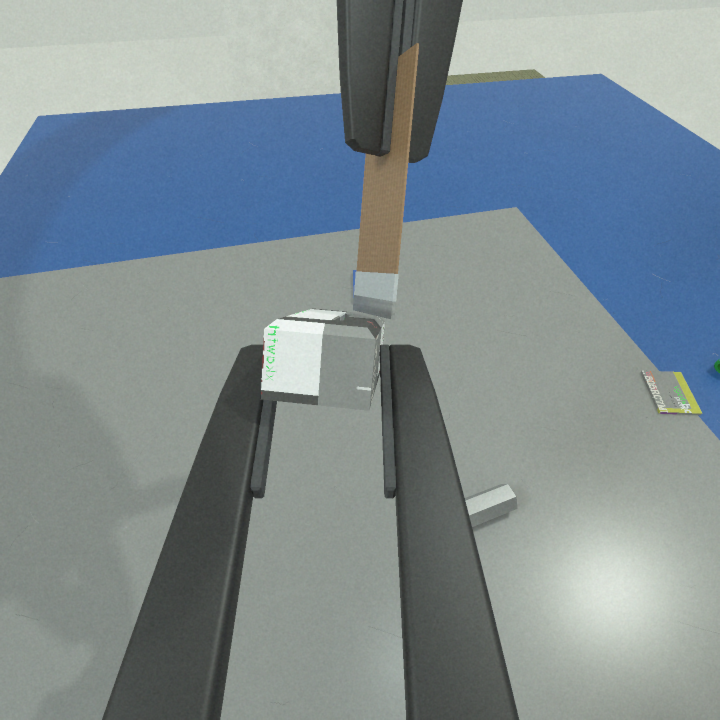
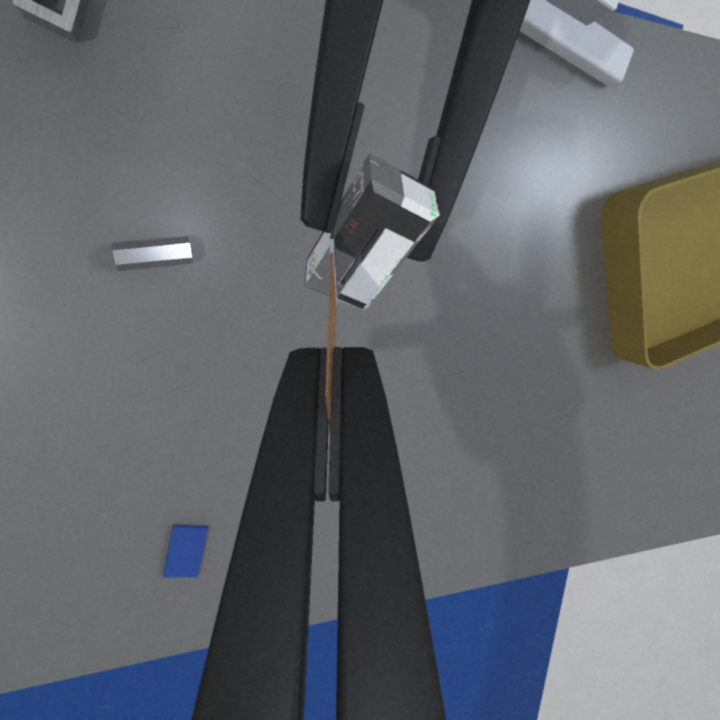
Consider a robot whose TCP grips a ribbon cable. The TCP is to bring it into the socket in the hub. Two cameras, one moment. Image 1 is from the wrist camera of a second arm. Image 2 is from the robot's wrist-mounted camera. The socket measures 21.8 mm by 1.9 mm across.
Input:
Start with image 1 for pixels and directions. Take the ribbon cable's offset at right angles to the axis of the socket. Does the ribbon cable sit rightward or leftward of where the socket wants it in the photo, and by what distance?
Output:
Rightward, 6.7 mm

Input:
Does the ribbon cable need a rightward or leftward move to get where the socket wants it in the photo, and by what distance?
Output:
Leftward, 6.7 mm

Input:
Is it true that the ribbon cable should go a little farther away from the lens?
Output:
No

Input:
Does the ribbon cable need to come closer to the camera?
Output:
Yes.

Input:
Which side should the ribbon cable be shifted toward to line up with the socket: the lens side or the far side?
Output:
the lens side
